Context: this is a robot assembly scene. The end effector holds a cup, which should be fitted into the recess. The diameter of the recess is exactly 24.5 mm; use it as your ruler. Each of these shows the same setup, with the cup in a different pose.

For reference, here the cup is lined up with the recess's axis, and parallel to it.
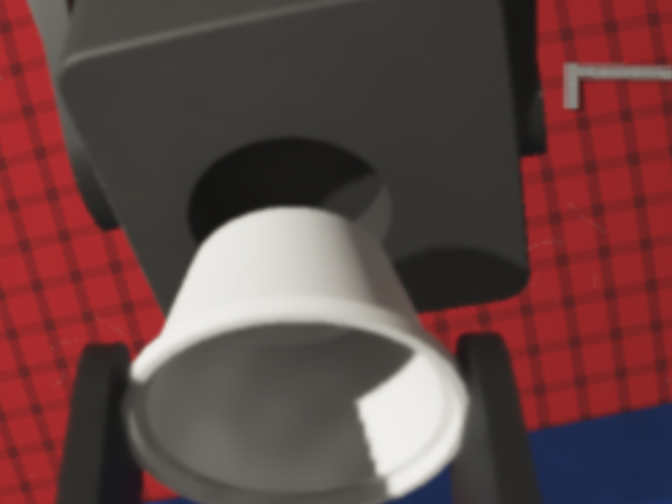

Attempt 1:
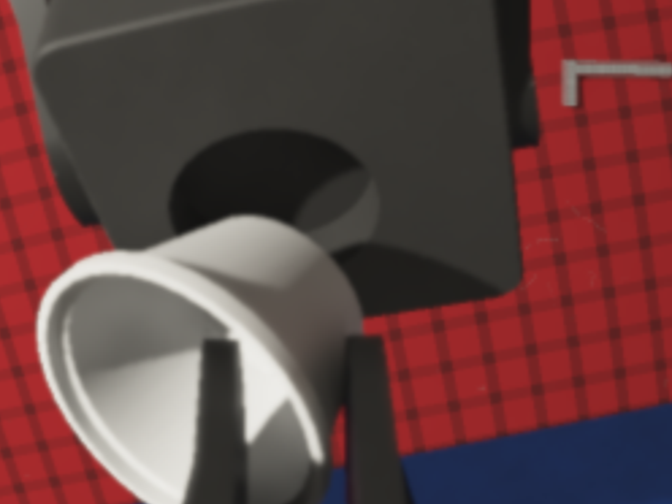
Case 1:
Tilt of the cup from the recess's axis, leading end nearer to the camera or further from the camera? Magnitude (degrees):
9° further

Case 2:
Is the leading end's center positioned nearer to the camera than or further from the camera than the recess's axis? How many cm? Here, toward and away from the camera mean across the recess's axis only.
0.50 cm further

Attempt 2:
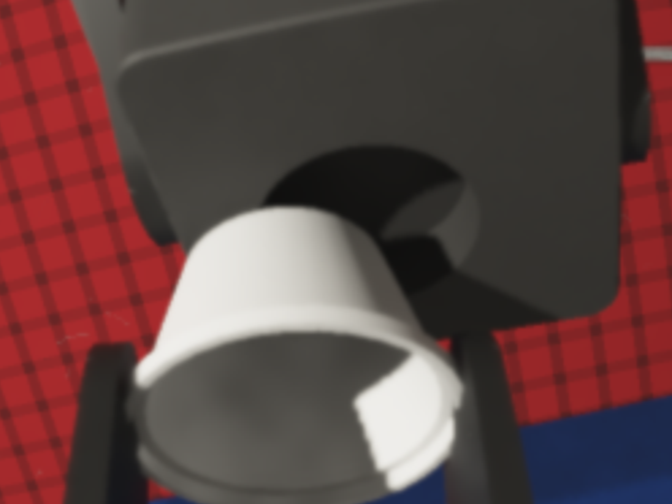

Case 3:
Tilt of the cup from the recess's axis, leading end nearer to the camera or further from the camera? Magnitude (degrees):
1° nearer

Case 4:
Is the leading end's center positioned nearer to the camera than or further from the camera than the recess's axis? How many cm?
0.62 cm further

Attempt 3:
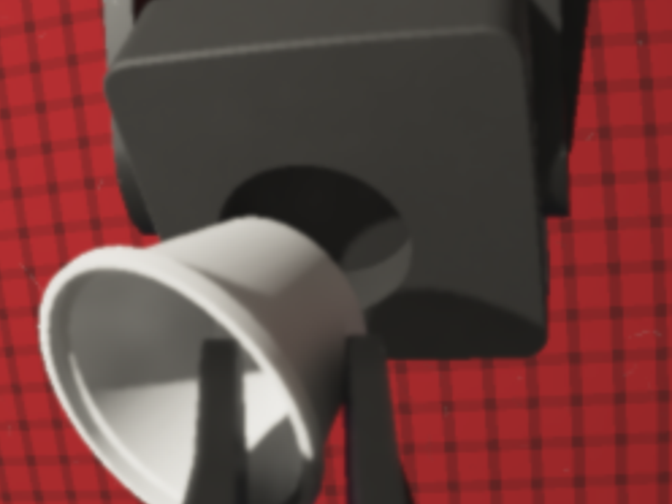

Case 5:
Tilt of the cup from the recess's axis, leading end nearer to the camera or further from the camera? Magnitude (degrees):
2° further

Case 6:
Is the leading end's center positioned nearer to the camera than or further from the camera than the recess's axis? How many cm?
0.27 cm nearer

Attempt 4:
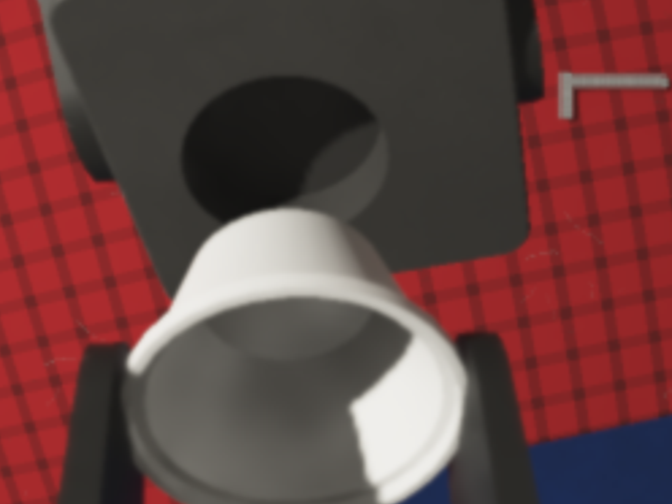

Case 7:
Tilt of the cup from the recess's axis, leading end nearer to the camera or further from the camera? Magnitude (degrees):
4° further

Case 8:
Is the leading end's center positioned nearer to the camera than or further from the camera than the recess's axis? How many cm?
0.80 cm further

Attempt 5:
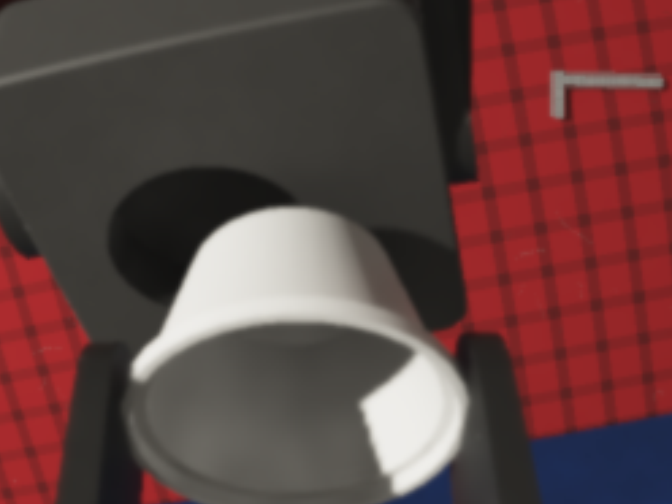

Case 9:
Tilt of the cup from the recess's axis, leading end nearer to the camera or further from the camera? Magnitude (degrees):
0°

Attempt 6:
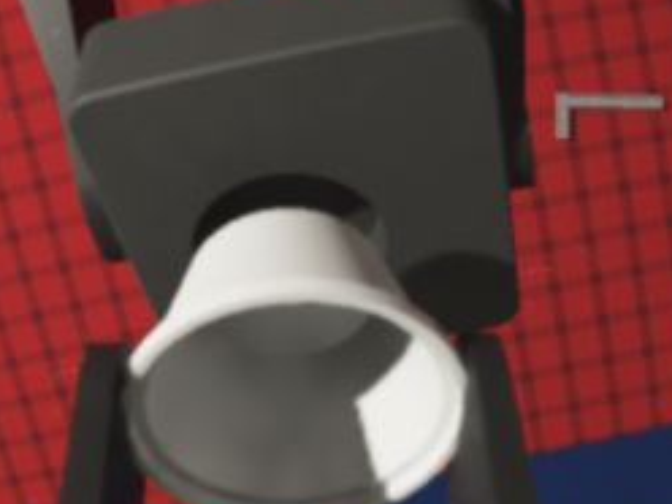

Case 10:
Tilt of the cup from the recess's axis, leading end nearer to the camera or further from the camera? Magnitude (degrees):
4° further

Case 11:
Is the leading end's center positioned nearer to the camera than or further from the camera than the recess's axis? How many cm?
0.55 cm nearer

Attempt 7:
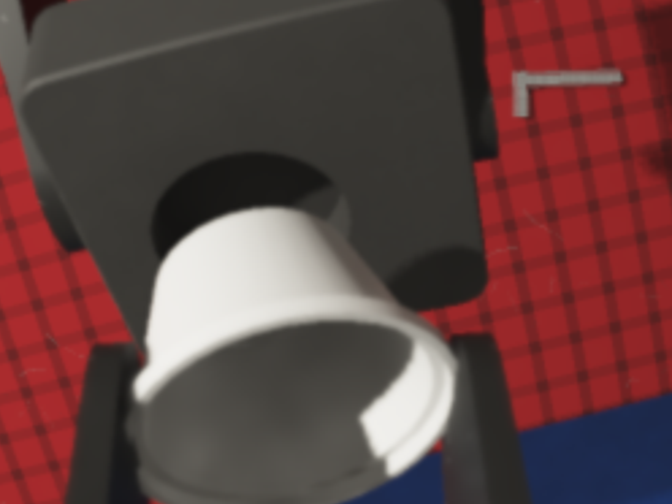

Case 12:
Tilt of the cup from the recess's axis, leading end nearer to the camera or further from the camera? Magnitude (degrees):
2° nearer

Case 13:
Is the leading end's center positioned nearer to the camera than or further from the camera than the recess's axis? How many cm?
0.30 cm nearer
